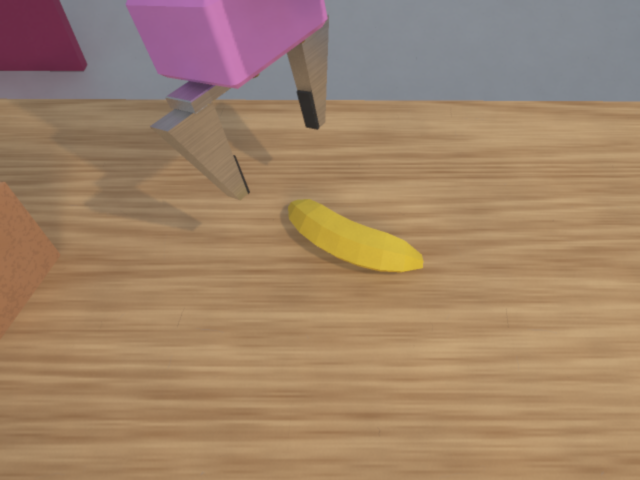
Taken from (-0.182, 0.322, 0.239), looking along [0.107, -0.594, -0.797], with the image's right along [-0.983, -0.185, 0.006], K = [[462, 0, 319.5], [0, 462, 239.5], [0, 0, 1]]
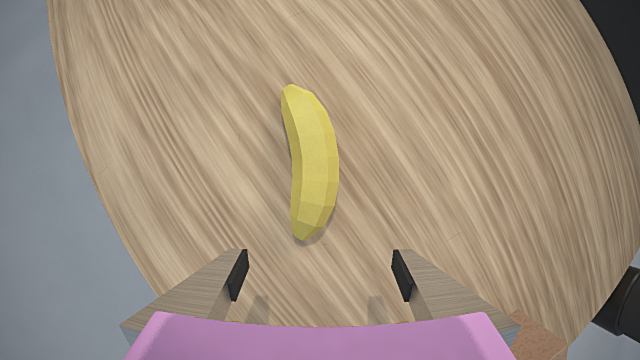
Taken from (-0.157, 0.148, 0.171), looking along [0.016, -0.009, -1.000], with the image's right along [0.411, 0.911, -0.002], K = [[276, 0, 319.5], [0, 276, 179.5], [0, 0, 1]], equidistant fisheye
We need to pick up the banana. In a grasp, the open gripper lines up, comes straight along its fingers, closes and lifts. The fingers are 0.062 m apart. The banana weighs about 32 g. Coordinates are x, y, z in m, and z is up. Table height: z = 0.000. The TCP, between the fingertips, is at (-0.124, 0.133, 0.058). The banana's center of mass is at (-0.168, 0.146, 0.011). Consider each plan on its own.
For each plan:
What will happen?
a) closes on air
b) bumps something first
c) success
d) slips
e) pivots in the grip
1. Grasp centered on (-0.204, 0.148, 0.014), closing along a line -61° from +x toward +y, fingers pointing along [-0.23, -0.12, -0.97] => d
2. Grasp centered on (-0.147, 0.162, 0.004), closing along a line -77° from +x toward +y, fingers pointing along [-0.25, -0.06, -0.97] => b
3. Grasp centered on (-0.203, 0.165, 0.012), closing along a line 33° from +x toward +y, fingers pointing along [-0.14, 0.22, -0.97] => d
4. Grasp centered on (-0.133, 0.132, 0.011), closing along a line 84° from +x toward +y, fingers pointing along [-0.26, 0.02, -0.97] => d
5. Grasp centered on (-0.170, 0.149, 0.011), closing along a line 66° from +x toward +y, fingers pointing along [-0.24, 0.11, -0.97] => c
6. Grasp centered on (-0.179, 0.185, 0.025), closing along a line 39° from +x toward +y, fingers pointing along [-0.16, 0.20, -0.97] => a
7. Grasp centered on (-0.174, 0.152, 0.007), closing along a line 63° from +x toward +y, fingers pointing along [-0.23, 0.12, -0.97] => c
